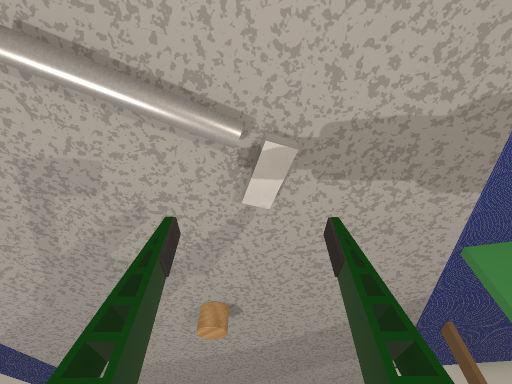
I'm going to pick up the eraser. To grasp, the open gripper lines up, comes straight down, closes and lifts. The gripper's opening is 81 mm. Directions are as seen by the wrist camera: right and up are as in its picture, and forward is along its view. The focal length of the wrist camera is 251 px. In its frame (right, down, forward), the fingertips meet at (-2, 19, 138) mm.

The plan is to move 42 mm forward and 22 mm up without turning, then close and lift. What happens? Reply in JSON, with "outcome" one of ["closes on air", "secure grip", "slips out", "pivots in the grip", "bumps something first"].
{"outcome": "closes on air"}

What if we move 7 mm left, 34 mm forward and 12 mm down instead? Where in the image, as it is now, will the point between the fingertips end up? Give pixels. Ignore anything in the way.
(242, 236)

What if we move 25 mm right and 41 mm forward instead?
(288, 217)
